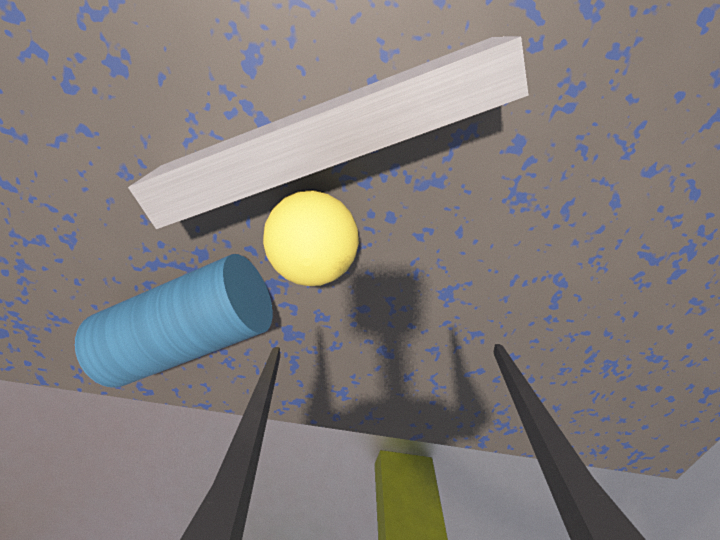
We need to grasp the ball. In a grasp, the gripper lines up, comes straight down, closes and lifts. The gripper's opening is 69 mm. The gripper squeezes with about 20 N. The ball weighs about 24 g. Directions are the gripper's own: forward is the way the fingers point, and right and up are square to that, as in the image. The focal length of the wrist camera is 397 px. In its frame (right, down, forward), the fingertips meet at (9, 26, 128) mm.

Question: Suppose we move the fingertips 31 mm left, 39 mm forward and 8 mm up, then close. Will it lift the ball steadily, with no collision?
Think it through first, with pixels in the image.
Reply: Open fingertips: (216, 268) and (390, 266)
Their height above the table: 47 mm
Way in: clear.
Between the pads: nothing. They close 5 mm short of it.
Answer: No

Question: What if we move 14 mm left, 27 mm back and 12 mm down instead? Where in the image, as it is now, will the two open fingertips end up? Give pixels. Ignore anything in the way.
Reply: (218, 448) and (466, 444)

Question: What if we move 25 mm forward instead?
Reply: (290, 305) and (473, 303)

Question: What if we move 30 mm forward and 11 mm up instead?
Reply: (289, 274) and (474, 271)

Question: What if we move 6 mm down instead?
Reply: (282, 364) and (491, 361)

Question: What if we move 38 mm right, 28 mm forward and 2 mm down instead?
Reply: (391, 303) and (569, 300)

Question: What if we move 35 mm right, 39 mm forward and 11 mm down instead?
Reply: (381, 307) and (543, 305)

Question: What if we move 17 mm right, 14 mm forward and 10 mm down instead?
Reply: (336, 343) and (524, 341)
